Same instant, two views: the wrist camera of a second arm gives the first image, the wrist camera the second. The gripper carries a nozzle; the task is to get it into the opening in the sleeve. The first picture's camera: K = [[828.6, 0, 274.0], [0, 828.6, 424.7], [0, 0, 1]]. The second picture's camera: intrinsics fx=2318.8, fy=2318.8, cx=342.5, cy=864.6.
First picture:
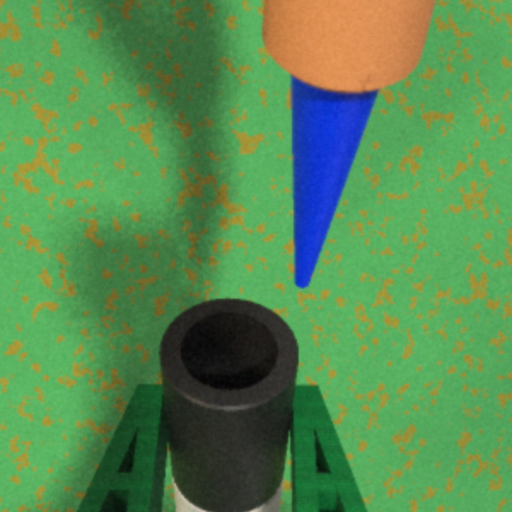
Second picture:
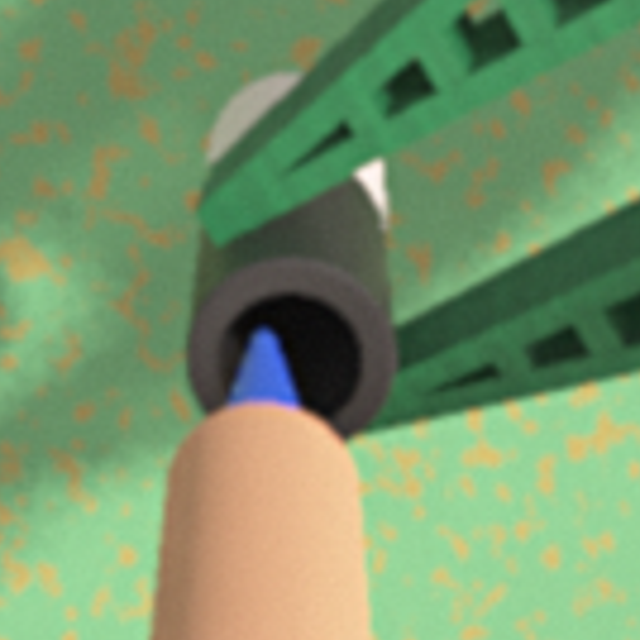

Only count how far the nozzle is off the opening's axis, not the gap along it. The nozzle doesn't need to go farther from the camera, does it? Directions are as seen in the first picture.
Yes, it does.
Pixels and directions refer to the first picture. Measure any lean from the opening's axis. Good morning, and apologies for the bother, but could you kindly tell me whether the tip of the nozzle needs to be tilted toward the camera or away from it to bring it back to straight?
Toward
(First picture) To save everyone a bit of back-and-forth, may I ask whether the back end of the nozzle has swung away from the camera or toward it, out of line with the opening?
Toward
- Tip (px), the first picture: (302, 282)
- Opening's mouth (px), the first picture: (229, 350)
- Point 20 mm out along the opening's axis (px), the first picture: (230, 254)
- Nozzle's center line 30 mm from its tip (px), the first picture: (335, 78)
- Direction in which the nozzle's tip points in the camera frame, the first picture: [-0.08, 0.50, 0.86]
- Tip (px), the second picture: (263, 342)
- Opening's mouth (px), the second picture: (290, 362)
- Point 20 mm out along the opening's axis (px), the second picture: (288, 447)
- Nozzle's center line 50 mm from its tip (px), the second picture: (260, 583)
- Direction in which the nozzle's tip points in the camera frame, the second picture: [-0.02, -0.53, 0.85]
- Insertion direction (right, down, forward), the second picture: [-0.01, -0.56, 0.83]
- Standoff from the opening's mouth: 18.7 mm
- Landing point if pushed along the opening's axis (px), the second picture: (267, 269)
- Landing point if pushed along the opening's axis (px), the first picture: (291, 368)
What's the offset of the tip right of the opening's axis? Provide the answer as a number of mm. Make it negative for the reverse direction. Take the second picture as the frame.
-2.6
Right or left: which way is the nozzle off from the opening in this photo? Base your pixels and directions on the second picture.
It's off to the left.
